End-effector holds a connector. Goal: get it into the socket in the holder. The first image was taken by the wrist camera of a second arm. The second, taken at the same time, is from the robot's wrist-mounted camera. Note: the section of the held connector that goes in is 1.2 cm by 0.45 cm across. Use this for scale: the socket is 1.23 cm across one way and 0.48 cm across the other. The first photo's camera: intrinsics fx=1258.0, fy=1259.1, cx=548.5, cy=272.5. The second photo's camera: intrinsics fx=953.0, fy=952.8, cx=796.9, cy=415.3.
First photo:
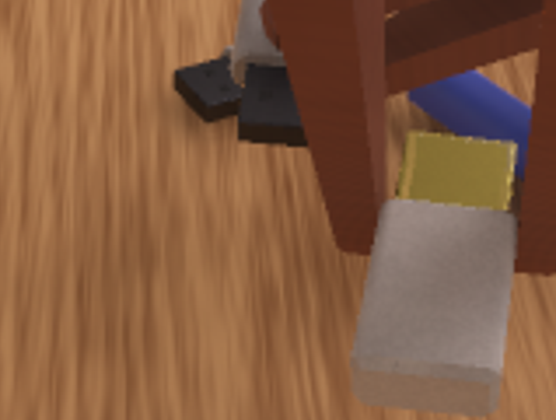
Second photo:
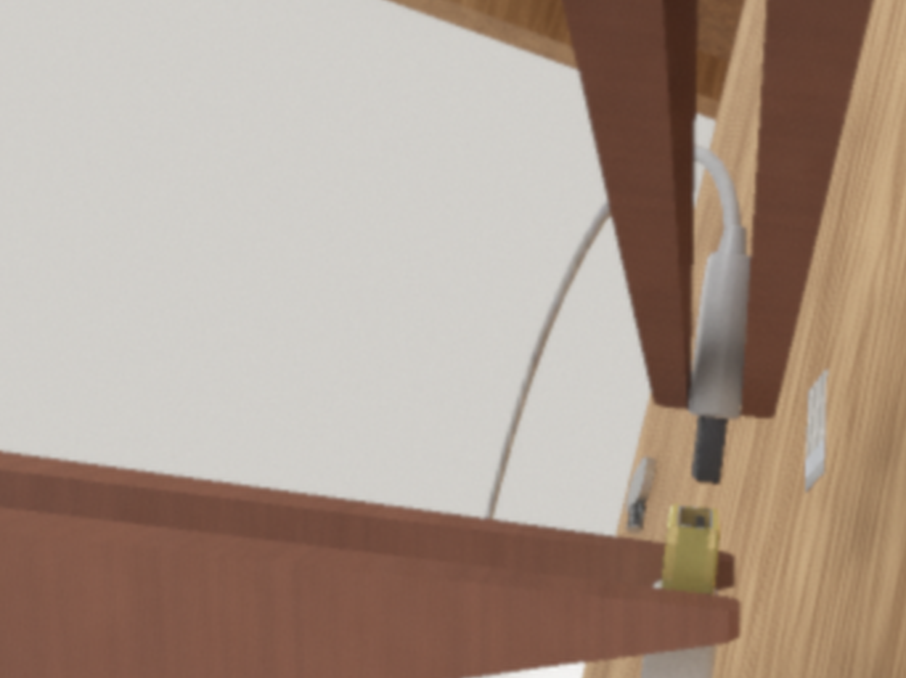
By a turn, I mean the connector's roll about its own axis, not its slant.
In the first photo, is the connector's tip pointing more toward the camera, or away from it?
Toward
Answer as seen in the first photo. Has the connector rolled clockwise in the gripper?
Yes
